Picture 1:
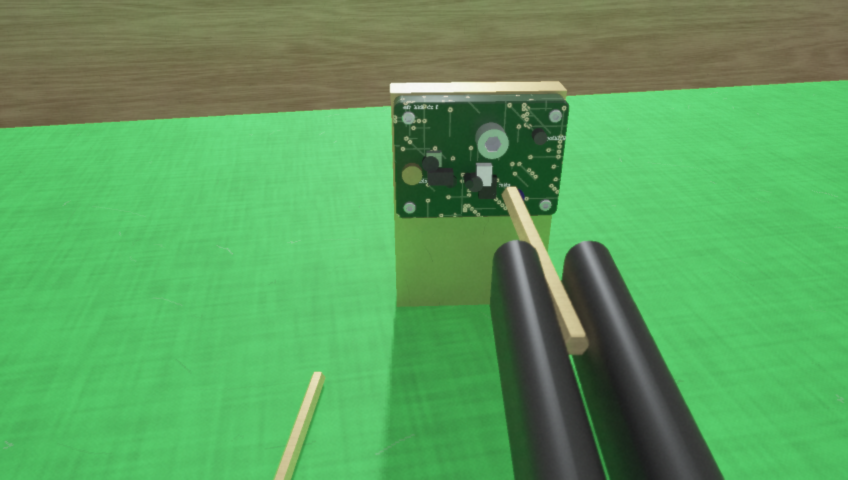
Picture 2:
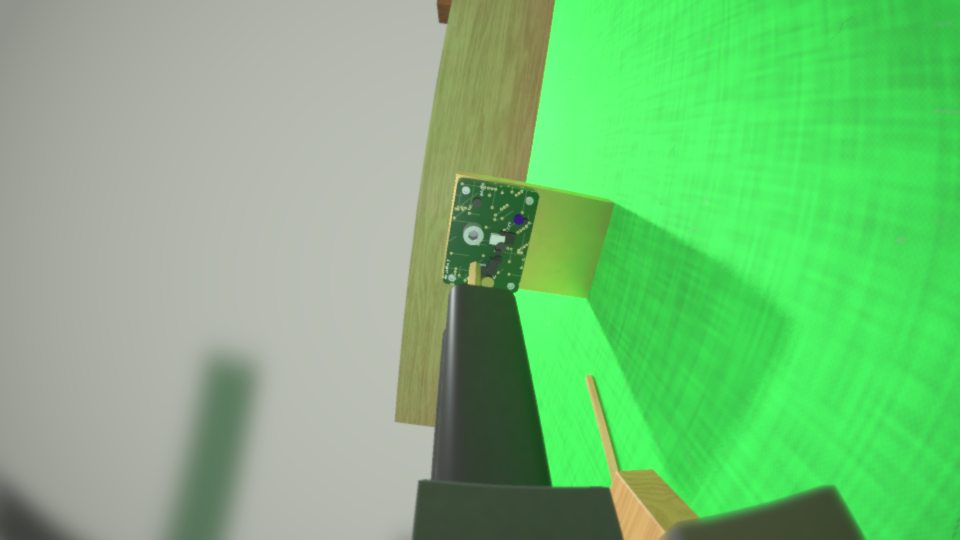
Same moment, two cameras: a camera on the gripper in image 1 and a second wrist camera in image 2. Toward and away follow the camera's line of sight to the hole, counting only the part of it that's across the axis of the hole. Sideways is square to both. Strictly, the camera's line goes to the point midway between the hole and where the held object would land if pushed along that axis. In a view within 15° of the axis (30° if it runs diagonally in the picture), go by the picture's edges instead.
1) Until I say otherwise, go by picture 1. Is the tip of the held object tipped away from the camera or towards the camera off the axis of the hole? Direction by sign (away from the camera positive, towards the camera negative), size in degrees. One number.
2
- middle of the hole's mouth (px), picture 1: (493, 144)
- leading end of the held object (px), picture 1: (510, 194)
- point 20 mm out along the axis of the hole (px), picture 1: (501, 165)
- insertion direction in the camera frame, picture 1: [-0.04, -0.50, 0.87]
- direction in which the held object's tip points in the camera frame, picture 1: [-0.04, -0.46, 0.89]
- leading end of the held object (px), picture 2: (475, 266)
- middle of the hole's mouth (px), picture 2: (473, 235)
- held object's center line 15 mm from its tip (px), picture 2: (474, 280)
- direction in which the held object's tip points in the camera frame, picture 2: [0.02, -0.42, 0.91]
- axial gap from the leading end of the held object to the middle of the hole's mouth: 42.9 mm
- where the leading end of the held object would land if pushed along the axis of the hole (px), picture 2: (473, 237)
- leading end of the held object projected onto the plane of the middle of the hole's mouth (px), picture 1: (490, 144)
